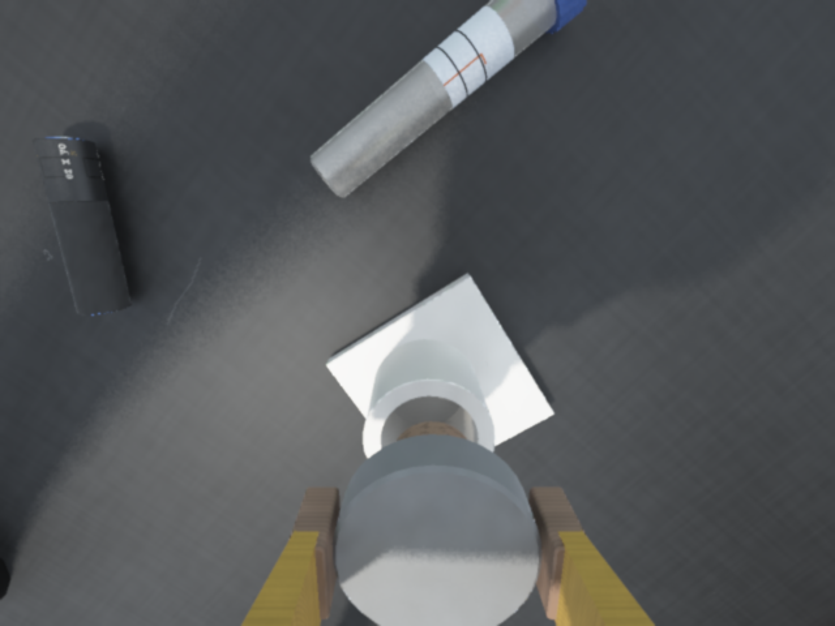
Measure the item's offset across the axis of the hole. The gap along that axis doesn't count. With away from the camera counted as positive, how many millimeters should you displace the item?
1.8 mm
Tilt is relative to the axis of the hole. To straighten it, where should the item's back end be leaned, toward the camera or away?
It should be leaned away from the camera.
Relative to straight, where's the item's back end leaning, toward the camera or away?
It's leaning toward the camera.
